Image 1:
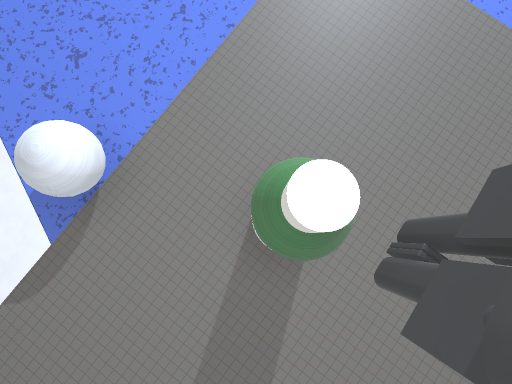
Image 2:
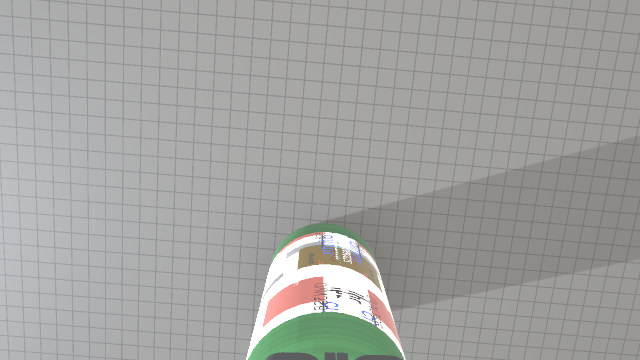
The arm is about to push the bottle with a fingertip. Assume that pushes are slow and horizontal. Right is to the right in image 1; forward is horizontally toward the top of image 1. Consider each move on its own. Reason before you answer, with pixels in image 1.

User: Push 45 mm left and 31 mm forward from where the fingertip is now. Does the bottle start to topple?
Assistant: Center of mass: (292, 214)
Path: (398, 253) to (287, 181)
The push is 151 mm up, and the edge of the base is 28 mm past the center of mass.
Tipping takes table friction over about 0.2, and most tables have more.
Answer: Yes.

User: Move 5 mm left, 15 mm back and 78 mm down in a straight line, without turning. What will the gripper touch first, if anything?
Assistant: Path of the gripper's tip: (398, 253) to (336, 269)
Height above the table: 151 mm to 73 mm
Nothing is in the way.
Answer: Nothing

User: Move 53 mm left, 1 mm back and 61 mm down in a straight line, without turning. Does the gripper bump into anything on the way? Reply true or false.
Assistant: Path of the gripper's tip: (398, 253) to (264, 249)
Height above the table: 151 mm to 90 mm
After 31 mm, a finger hits the bottle at (339, 227).
Answer: true
